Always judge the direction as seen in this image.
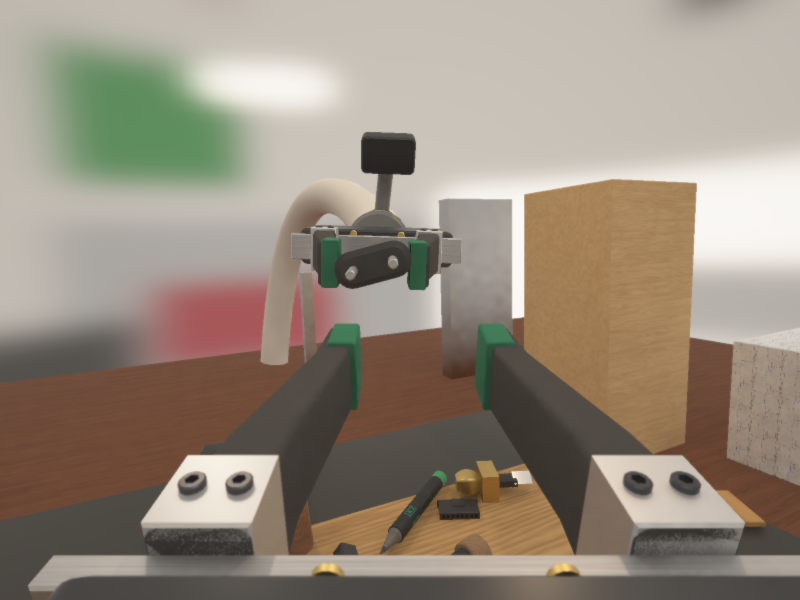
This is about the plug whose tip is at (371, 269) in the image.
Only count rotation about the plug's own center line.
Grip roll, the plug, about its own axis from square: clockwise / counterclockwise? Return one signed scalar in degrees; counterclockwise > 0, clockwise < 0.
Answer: 16.6
